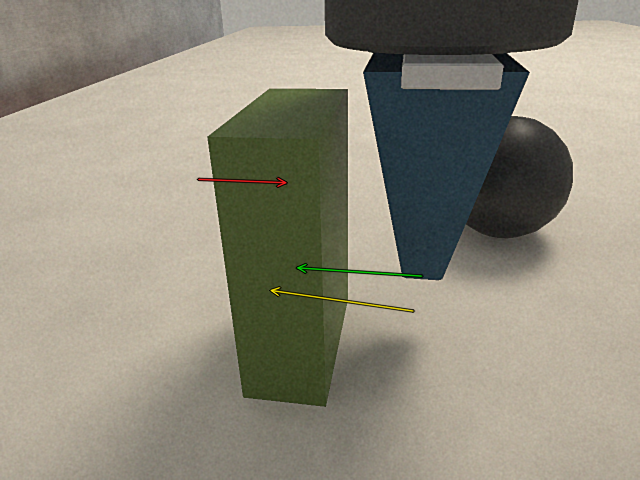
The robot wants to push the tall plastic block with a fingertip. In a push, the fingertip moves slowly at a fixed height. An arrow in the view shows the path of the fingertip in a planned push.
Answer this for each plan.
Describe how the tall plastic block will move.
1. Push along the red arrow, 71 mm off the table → It starts to tip over.
